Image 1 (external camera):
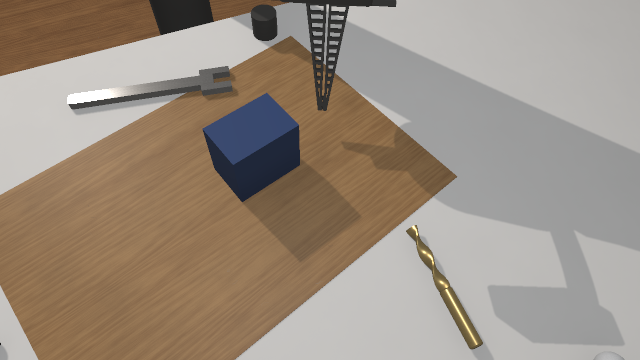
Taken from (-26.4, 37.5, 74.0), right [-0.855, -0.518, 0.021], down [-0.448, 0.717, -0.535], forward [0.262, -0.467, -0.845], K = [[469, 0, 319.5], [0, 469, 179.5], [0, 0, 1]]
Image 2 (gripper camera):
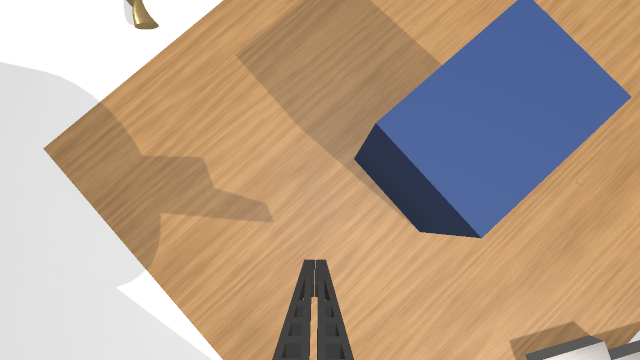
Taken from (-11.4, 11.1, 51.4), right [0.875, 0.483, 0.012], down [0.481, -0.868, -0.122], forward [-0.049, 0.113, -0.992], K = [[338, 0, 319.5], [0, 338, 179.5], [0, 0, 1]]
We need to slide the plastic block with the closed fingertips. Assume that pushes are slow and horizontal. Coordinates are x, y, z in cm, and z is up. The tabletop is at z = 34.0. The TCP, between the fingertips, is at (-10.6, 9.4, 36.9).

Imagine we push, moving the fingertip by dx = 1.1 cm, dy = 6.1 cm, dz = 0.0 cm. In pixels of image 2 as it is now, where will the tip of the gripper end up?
(405, 153)

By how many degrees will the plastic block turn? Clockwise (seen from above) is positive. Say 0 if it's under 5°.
9
